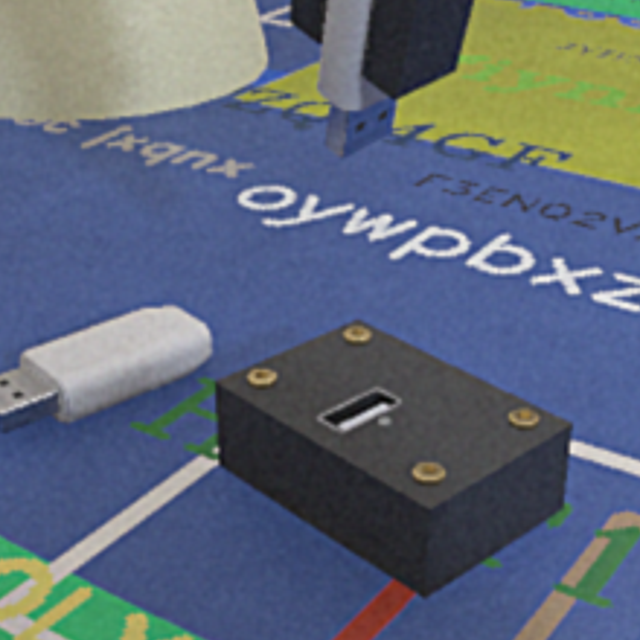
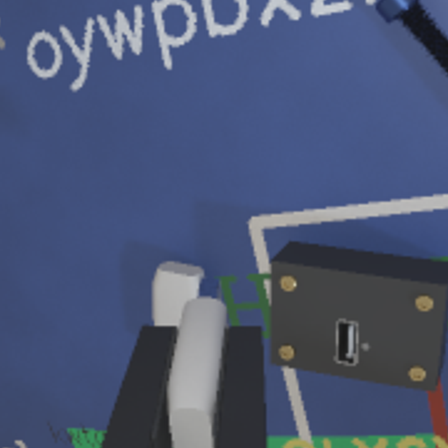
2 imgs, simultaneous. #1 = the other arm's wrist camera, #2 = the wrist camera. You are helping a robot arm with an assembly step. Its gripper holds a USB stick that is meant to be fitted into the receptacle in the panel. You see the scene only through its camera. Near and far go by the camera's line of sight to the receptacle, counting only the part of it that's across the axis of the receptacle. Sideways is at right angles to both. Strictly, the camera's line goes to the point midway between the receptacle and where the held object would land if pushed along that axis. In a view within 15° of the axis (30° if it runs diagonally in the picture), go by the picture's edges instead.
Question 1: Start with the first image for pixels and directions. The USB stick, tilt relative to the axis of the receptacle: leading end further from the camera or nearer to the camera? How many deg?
20° further
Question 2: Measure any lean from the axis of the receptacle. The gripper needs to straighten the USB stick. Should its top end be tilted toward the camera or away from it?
away
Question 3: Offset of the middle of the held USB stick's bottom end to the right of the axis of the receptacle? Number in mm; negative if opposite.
-0.8
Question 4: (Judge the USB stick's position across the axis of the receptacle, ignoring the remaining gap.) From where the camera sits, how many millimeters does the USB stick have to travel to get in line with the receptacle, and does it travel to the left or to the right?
0.8 mm, to the right
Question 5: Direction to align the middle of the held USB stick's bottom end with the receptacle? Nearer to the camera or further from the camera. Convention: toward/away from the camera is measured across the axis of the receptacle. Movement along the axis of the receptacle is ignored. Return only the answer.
nearer
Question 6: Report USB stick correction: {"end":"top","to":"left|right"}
{"end":"top","to":"left"}
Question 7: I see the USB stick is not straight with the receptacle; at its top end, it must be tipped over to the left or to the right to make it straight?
It must be tipped to the left.
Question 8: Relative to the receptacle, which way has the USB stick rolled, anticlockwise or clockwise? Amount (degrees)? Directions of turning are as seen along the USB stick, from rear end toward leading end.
0°
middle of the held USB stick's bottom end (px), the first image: (358, 140)
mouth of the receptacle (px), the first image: (360, 409)
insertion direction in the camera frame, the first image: [0.00, 0.91, 0.40]
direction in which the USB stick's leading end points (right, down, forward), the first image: [-0.10, 0.72, 0.69]
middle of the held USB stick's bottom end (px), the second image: (211, 298)
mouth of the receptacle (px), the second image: (346, 342)
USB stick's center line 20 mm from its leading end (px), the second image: (203, 351)
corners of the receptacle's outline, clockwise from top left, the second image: (338, 321), (357, 323), (354, 363), (337, 360)
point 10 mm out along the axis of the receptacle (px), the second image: (337, 359)
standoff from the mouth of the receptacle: 32.3 mm
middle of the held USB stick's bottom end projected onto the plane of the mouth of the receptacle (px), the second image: (260, 251)
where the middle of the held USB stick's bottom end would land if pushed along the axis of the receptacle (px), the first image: (356, 309)
